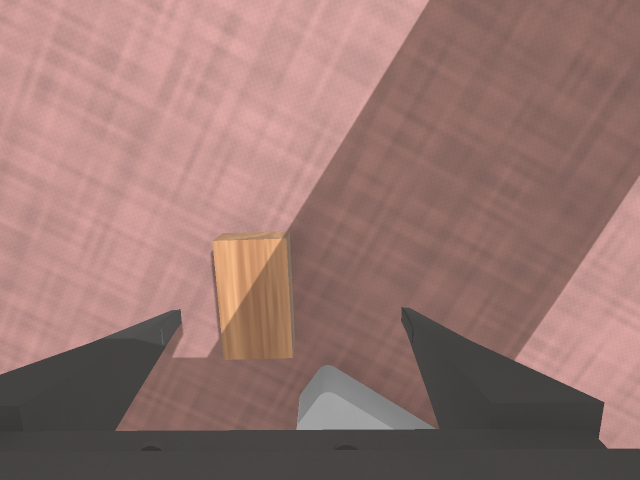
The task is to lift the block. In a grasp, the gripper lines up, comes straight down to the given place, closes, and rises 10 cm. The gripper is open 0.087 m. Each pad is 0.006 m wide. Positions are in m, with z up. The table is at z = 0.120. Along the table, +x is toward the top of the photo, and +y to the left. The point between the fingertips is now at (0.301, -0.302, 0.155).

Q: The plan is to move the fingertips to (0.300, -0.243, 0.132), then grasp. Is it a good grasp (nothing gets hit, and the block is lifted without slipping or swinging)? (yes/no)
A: no

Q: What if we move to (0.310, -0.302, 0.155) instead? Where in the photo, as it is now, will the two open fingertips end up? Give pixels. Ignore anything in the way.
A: (179, 295) and (402, 293)

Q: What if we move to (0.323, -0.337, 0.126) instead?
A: (276, 245) and (468, 242)

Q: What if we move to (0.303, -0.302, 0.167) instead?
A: (168, 325) and (408, 323)

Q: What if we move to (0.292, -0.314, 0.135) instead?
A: (225, 317) and (418, 316)
